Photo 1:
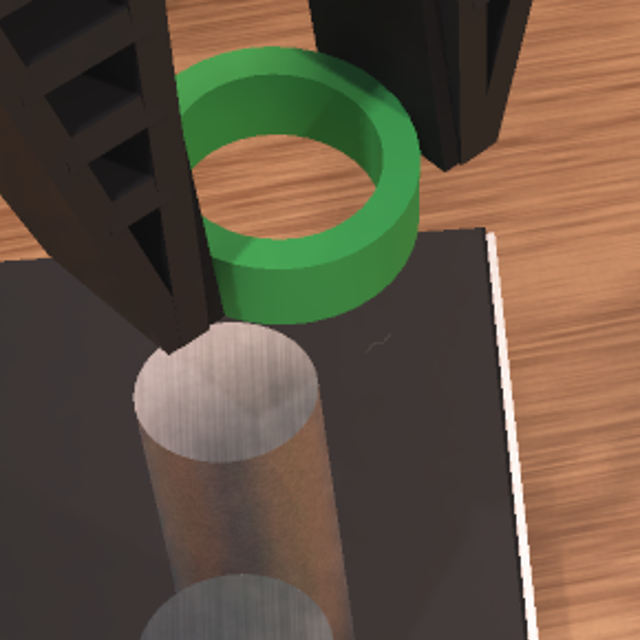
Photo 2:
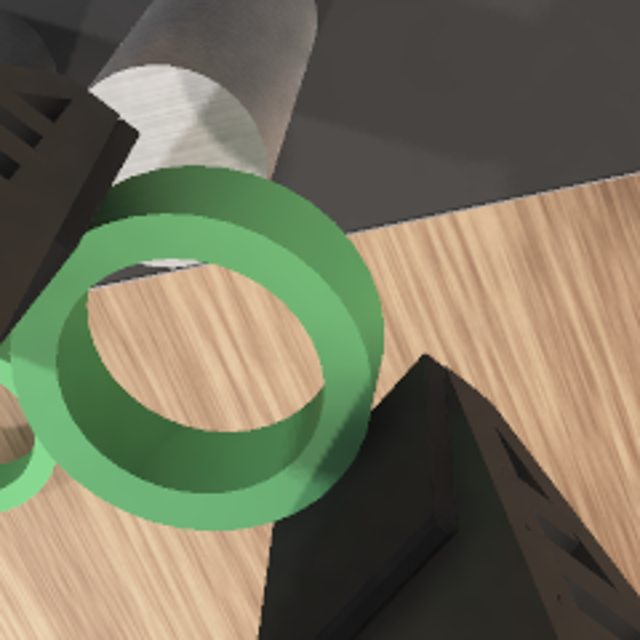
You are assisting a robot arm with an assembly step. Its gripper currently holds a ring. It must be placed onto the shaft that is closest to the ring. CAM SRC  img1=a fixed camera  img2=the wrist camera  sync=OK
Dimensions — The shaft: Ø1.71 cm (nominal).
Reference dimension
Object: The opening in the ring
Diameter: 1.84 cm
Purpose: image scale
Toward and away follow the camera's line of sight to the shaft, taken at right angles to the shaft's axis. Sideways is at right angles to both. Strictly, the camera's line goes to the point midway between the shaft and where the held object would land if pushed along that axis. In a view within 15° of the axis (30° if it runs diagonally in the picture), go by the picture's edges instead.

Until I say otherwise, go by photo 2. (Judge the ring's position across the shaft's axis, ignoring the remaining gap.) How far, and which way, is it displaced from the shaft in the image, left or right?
8.0 mm right

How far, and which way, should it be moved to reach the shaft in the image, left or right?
8.0 mm left

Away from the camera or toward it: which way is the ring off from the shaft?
away

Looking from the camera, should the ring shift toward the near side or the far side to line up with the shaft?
Near side

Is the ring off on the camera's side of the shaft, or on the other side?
the other side

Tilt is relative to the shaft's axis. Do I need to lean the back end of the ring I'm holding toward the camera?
Yes.
